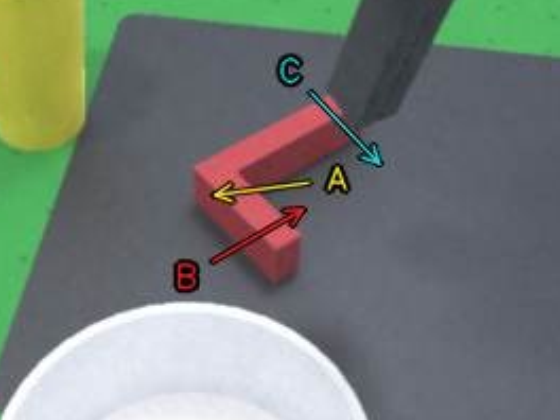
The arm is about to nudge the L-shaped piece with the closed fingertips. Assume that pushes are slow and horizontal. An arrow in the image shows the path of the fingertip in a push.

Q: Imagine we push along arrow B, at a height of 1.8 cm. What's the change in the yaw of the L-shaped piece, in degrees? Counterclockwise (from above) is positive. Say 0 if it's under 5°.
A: 25

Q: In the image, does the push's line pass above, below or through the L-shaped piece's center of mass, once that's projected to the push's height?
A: Below it

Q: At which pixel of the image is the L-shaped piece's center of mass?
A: (272, 174)

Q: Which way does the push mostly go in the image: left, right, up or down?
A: right

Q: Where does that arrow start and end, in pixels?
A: From (212, 261) to (302, 209)
